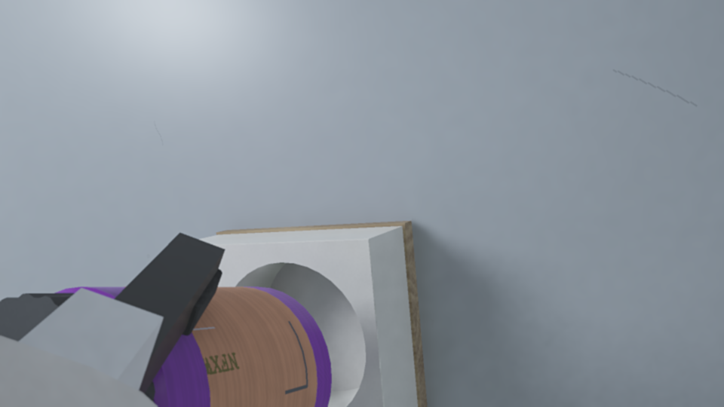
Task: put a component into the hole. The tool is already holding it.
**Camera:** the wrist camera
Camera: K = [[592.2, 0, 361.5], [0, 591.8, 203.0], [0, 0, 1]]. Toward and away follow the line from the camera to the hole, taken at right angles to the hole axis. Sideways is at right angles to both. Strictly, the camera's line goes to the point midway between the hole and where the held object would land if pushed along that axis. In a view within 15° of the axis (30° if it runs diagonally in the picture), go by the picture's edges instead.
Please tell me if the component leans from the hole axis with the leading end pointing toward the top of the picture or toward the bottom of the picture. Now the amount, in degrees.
12° down
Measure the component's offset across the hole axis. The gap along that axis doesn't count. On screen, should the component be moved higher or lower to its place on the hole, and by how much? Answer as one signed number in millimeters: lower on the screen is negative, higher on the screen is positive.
+3.3 mm
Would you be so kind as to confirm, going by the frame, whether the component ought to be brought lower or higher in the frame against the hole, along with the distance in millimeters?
Higher, 3.3 mm
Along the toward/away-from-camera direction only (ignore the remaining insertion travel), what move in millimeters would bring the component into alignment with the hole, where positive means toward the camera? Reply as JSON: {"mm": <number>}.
{"mm": -4.3}
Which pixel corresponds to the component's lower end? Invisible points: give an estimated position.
(259, 372)
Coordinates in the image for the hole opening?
(289, 344)
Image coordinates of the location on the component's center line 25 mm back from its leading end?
(214, 382)
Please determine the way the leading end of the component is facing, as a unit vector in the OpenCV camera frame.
[0.43, 0.13, 0.89]
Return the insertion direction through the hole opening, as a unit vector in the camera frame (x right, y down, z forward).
[0.39, -0.09, 0.92]
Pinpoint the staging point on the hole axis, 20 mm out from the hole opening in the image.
(263, 360)
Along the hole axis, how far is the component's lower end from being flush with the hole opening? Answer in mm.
30.9 mm
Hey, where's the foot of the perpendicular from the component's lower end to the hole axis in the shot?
(247, 369)
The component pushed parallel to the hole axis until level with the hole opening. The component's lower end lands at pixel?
(301, 346)
